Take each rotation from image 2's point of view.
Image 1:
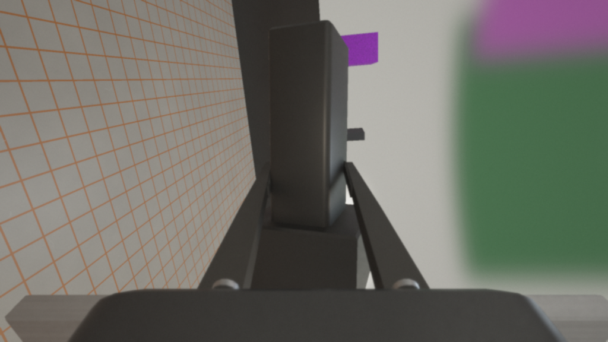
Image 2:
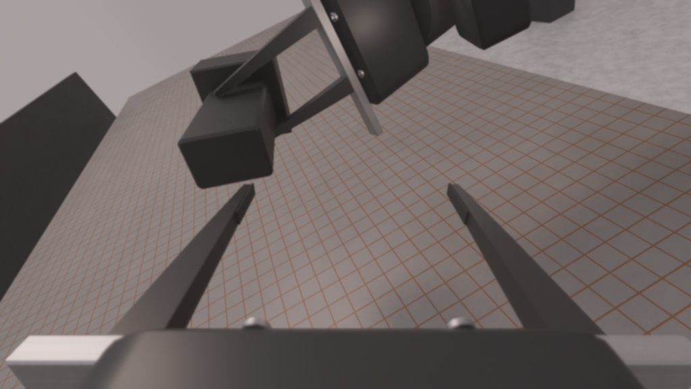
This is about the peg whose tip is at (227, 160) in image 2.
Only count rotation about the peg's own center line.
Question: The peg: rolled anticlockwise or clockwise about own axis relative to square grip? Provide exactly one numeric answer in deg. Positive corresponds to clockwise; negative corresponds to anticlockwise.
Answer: 20
